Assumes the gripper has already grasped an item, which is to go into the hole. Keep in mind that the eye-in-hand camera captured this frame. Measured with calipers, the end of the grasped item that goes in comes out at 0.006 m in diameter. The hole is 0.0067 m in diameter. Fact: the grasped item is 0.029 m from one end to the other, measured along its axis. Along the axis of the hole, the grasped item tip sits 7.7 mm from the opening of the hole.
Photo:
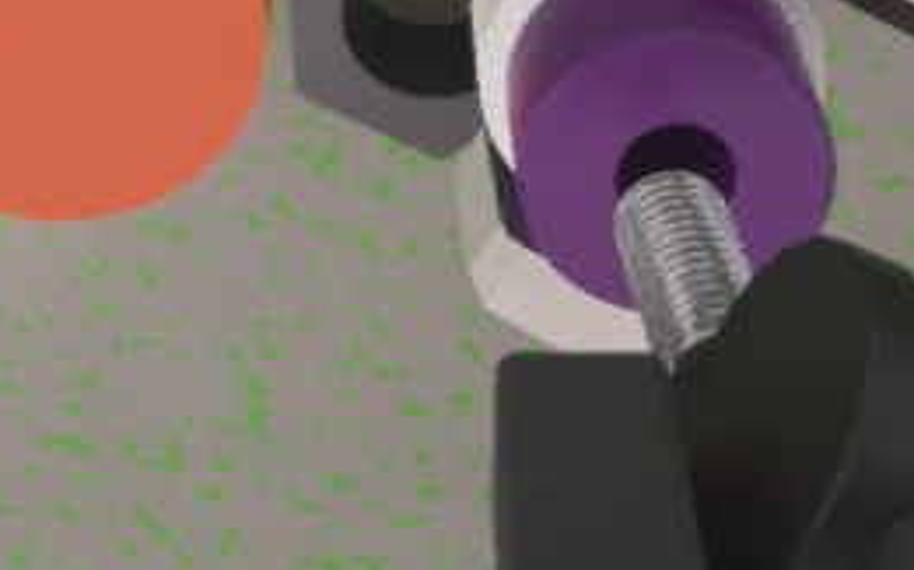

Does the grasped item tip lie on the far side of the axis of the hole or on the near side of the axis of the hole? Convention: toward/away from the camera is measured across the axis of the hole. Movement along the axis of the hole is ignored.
Near side
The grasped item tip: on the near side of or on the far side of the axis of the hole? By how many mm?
2.4 mm to the near side
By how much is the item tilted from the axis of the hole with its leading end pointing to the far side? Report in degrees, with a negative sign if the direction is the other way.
-2.3
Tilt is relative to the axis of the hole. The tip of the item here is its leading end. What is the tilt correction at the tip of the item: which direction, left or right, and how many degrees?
Right, 3.7°
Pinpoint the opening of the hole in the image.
[677, 179]
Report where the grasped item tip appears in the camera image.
[669, 218]
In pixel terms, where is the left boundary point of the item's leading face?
[614, 232]
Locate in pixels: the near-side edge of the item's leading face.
[658, 171]
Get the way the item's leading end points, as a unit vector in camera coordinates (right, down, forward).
[-0.07, -0.33, 0.94]
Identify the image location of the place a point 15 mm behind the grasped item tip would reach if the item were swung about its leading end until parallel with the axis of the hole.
[708, 387]
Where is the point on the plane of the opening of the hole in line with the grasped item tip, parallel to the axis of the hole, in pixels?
[652, 145]
